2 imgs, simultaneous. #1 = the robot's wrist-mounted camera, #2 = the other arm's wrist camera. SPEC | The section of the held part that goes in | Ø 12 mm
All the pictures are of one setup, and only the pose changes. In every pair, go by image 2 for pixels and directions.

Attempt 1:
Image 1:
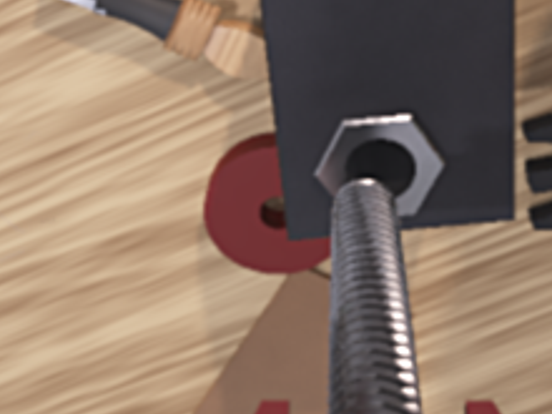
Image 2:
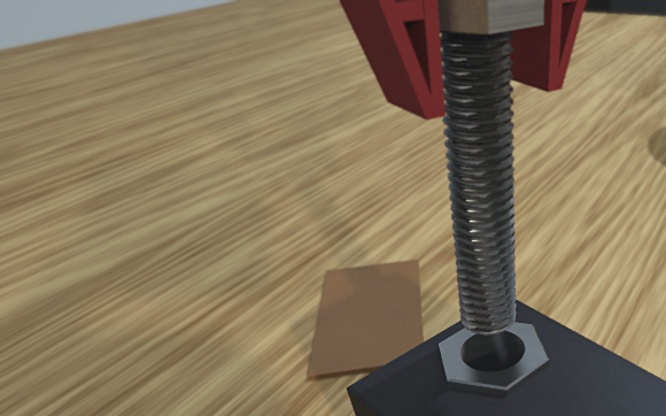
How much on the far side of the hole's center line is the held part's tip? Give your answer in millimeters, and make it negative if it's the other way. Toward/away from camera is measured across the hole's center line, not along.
5.7
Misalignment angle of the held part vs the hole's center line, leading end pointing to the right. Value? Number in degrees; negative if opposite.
-3
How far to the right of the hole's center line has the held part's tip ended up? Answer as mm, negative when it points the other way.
-0.2
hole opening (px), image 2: x=492, y=349
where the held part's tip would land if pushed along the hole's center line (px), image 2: x=489, y=333
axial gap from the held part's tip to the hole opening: 3.8 mm

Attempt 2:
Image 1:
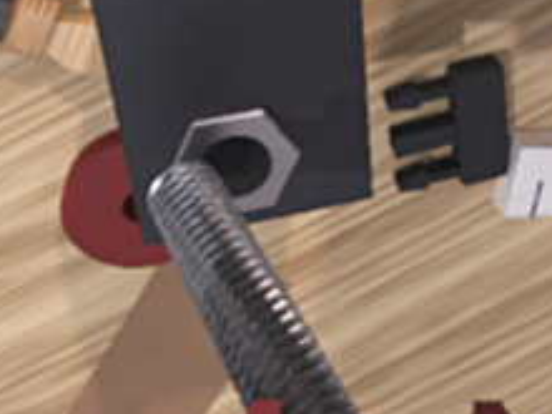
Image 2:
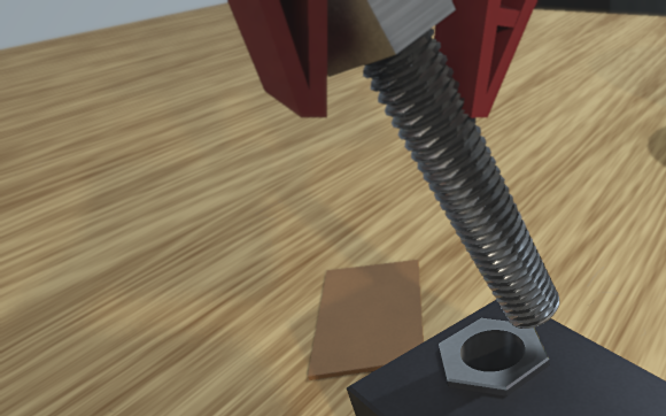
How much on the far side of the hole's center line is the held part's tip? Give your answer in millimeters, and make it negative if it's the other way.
3.5
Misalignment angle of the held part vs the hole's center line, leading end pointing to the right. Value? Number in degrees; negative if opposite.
20
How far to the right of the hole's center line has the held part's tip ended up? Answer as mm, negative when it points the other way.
9.2
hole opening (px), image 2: x=492, y=349
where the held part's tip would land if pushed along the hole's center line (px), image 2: x=535, y=336
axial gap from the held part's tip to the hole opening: 7.3 mm

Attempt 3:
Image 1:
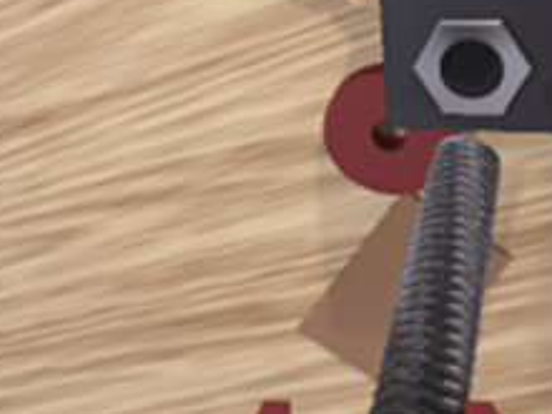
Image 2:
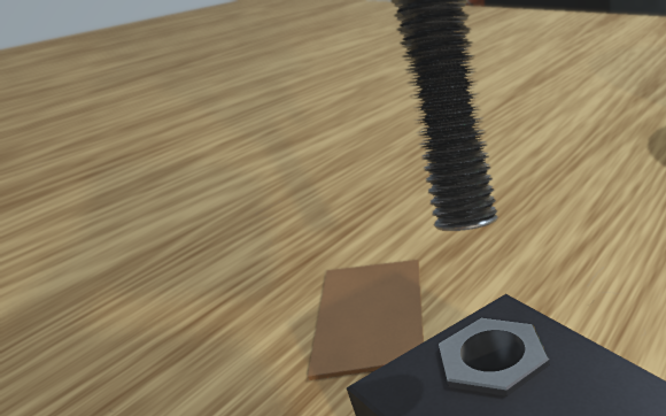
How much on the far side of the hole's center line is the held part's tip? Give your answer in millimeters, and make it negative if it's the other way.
3.9
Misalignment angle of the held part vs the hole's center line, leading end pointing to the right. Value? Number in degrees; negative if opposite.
3
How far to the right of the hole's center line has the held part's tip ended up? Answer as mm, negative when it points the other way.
-2.2
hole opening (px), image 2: x=492, y=349
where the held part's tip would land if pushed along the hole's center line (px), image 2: x=480, y=339
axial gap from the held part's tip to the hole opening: 27.3 mm

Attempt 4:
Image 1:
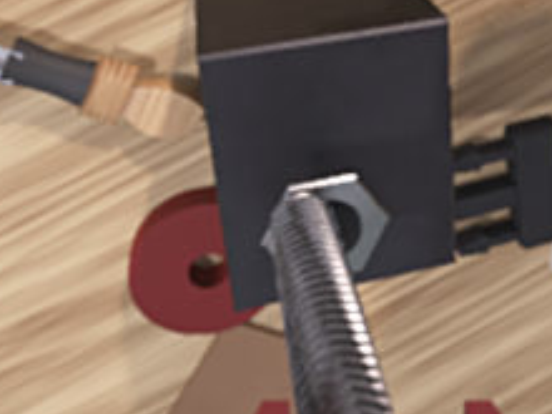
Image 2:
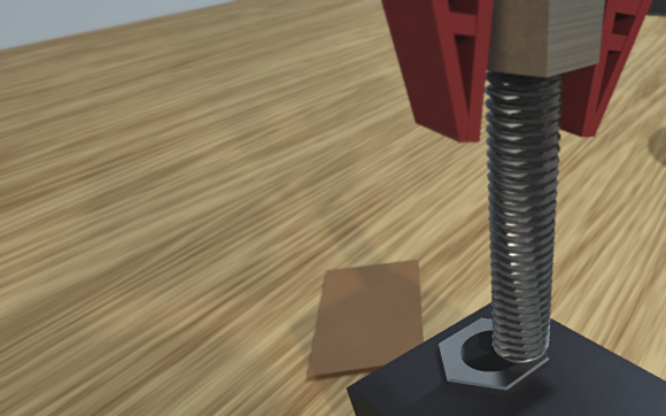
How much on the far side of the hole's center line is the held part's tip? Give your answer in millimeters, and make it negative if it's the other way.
0.1
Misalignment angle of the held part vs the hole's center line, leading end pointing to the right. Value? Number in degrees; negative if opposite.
-3
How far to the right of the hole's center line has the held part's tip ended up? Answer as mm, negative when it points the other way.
5.9
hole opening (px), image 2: x=492, y=349
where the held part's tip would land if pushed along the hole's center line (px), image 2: x=520, y=347
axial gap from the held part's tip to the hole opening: 0.5 mm
